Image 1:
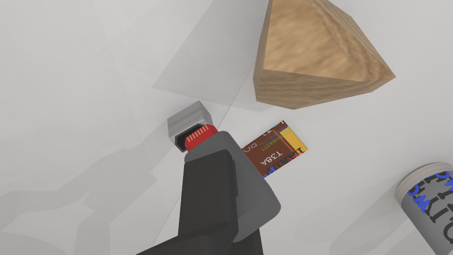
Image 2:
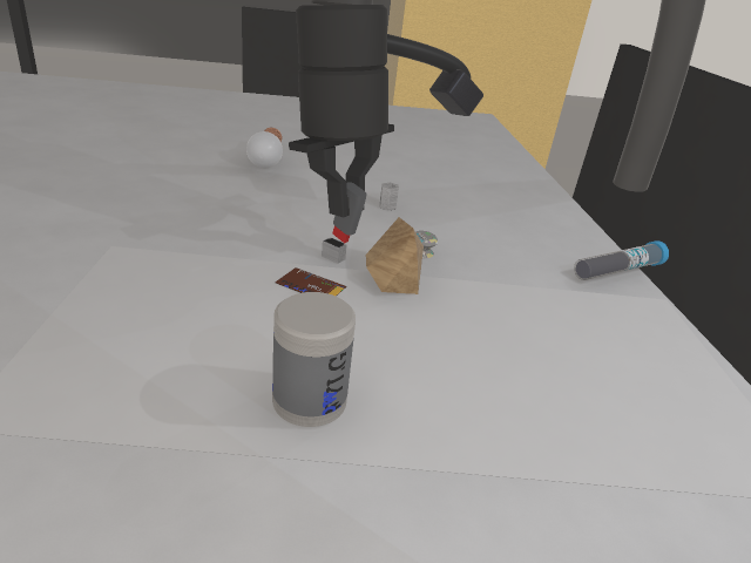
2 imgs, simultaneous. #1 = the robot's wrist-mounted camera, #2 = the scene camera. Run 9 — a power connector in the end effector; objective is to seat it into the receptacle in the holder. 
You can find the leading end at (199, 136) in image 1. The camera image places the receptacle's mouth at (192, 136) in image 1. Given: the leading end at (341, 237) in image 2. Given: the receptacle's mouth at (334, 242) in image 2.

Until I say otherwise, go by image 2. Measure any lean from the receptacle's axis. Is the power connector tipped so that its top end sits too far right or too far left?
right
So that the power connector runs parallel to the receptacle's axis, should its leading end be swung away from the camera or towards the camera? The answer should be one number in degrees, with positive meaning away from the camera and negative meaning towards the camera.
-9.9
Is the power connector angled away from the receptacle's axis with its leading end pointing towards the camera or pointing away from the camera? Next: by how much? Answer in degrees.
away, 9.9°
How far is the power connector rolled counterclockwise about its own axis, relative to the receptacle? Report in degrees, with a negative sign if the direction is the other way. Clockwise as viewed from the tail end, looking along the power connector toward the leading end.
-4.6
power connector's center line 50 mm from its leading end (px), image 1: (251, 217)
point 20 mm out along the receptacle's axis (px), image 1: (197, 167)
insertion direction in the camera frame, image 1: [-0.19, -0.61, 0.77]
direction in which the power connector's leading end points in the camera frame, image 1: [-0.40, -0.51, 0.76]
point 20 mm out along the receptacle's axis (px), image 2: (336, 222)
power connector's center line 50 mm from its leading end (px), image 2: (355, 190)
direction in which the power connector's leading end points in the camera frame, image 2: [-0.26, 0.72, 0.64]
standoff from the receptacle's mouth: 6 mm
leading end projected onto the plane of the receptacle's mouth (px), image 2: (340, 243)
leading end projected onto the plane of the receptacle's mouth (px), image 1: (198, 128)
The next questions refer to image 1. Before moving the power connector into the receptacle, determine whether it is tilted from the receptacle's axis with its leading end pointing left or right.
left
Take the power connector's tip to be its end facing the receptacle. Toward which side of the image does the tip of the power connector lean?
Left
